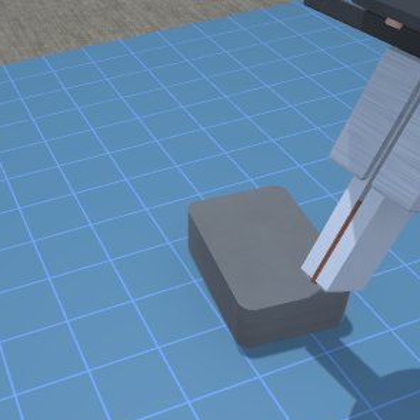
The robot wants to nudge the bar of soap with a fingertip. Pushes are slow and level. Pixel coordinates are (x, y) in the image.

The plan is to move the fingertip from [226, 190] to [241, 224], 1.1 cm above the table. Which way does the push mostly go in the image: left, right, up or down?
down

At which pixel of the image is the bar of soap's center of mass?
[262, 260]

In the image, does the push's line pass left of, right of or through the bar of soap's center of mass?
Through it

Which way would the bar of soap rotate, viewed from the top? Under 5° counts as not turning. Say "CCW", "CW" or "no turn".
no turn
